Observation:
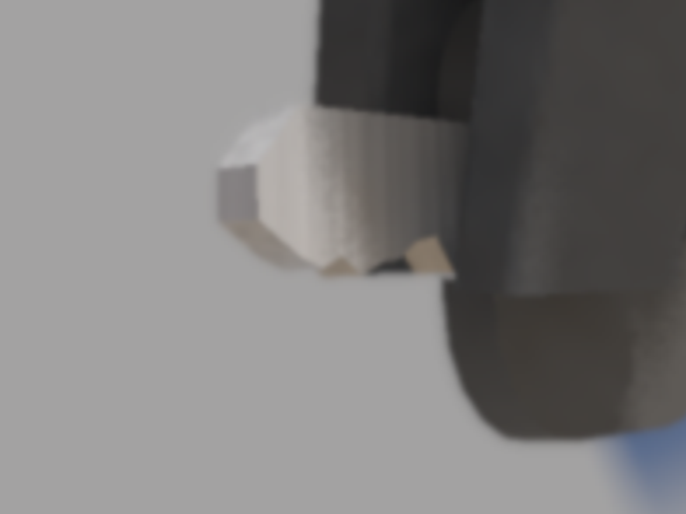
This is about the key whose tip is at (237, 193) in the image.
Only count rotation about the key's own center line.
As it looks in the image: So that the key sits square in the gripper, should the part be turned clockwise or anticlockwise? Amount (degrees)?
clockwise, 9°
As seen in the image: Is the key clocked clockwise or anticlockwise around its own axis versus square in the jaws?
anticlockwise
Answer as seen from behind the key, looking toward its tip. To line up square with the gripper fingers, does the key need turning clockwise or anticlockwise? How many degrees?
anticlockwise, 9°
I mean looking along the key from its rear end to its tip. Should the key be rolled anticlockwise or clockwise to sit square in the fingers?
anticlockwise
